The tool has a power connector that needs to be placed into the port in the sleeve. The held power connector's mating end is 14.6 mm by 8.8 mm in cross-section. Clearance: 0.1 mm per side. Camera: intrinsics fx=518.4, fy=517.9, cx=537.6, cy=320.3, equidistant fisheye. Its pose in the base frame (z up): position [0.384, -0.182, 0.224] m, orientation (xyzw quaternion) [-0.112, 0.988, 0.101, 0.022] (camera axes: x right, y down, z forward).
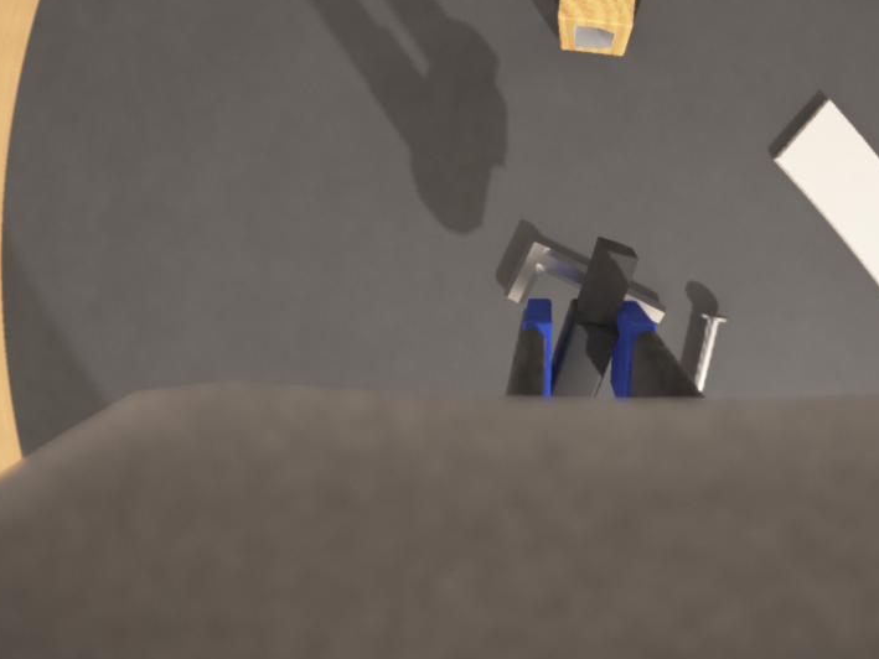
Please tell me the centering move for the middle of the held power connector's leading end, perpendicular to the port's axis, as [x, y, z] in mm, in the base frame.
[10.8, 1.2, 2.2]
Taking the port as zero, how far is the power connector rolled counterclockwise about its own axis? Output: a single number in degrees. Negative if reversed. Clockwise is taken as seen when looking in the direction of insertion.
-2.6
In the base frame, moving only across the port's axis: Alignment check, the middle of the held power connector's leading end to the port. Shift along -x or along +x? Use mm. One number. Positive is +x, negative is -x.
10.8
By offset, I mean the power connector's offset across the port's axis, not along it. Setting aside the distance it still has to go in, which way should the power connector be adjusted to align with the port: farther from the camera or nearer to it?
Nearer
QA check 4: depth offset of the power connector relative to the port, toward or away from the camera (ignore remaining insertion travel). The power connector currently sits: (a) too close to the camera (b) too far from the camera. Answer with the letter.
b
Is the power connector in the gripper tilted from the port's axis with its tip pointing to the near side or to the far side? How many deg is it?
7.2° to the near side
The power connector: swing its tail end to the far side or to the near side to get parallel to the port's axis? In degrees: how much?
7.2° to the near side
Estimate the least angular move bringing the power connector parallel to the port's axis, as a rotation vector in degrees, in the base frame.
[8, 1, 11]
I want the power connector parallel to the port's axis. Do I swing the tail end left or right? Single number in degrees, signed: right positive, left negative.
11.4
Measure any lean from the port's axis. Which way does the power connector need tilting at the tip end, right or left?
Left
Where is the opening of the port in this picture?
(593, 38)
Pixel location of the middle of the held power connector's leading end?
(618, 247)
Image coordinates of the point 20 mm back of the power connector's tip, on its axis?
(591, 324)
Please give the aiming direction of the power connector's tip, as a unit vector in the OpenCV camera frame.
[0.28, -0.90, -0.33]
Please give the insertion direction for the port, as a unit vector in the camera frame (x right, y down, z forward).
[0.11, -0.97, -0.20]
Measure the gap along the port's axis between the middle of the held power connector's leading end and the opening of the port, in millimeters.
48.3
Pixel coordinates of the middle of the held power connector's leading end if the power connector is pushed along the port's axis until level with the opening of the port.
(639, 47)
